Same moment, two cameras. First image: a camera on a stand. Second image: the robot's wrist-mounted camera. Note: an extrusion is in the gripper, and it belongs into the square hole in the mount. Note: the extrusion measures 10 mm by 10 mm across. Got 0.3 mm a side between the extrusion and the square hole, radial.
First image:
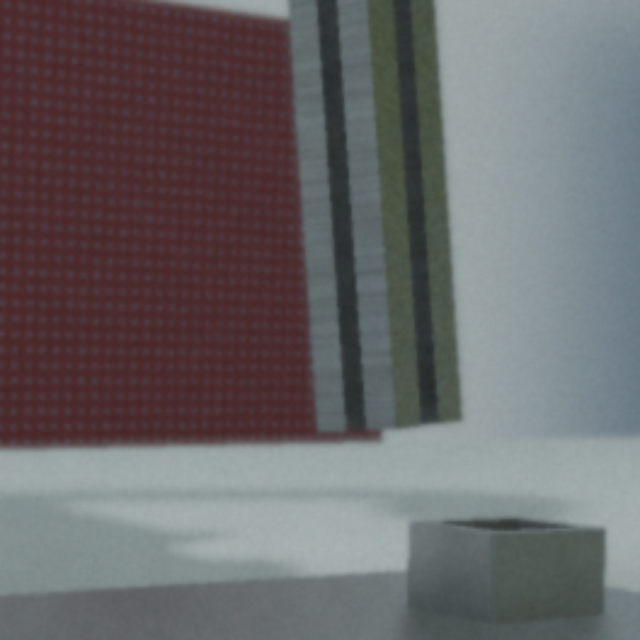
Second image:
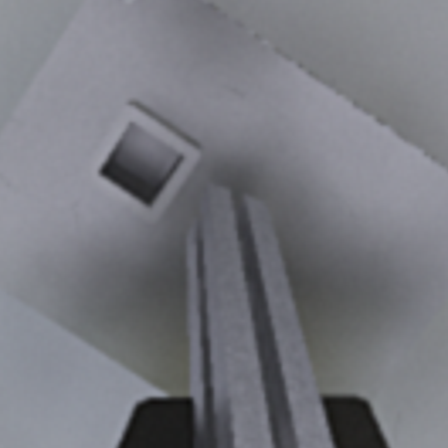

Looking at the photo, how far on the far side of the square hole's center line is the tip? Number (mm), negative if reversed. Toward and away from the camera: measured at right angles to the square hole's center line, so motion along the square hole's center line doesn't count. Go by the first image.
-11.2

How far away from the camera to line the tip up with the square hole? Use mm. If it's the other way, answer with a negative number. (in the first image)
+11.2

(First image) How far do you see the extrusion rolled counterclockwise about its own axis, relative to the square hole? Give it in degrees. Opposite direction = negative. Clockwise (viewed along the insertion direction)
+14

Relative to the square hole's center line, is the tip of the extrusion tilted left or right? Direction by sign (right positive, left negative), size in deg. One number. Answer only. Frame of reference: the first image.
+5
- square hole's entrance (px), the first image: (507, 524)
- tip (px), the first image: (390, 426)
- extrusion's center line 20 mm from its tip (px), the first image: (376, 220)
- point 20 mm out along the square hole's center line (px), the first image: (512, 329)
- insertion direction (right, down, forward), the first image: [-0.03, 1.00, 0.03]
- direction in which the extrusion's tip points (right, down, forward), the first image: [0.06, 1.00, 0.05]
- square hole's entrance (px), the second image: (141, 164)
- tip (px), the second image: (226, 220)
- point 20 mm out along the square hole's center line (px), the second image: (131, 182)
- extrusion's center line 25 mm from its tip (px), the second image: (232, 266)
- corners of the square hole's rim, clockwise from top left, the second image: (131, 120), (184, 156), (150, 208), (97, 173)
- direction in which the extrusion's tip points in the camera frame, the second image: [-0.05, -0.31, 0.95]
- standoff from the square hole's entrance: 10.3 mm
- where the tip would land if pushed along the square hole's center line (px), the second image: (226, 209)
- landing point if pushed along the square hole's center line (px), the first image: (388, 532)

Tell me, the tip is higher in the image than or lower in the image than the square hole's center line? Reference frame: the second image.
lower

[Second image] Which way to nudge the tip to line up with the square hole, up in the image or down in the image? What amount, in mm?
7.7 mm up
